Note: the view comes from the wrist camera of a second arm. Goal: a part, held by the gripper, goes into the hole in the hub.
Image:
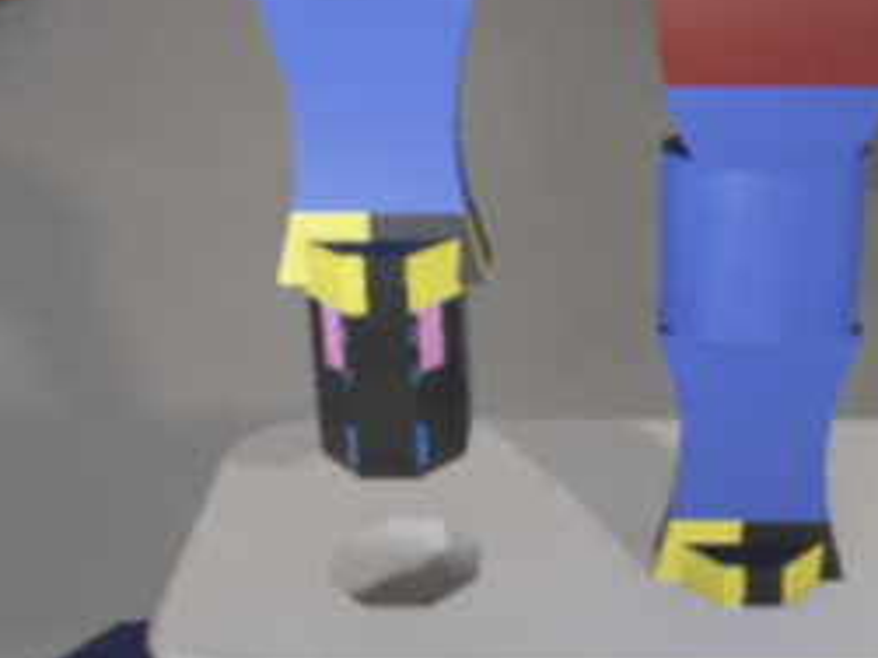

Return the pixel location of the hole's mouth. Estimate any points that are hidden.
(406,562)

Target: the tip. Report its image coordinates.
(398,441)

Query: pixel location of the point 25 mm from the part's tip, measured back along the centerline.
(376,99)

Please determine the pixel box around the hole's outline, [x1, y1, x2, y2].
[329, 520, 481, 607]

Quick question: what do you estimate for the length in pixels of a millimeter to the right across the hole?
13.9

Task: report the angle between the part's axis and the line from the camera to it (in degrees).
59°

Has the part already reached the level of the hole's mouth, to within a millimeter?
No

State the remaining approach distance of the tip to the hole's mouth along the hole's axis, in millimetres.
10 mm

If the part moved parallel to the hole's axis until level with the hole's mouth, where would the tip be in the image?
(406,562)

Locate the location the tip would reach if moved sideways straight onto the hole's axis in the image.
(398,441)

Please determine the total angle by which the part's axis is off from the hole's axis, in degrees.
0°
